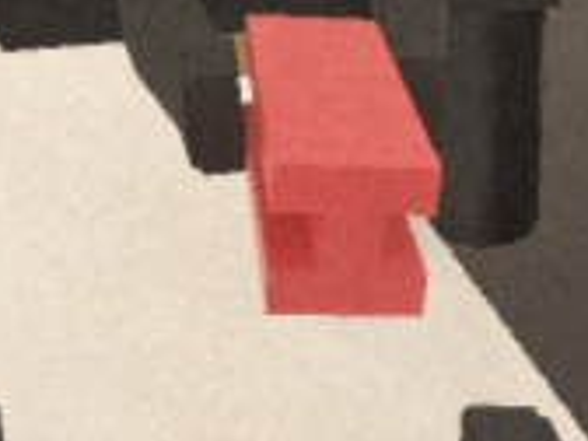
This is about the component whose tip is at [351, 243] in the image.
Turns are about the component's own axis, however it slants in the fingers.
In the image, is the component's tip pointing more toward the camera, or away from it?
Toward

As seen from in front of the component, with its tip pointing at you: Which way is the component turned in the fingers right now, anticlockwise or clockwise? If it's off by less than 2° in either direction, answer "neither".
Clockwise
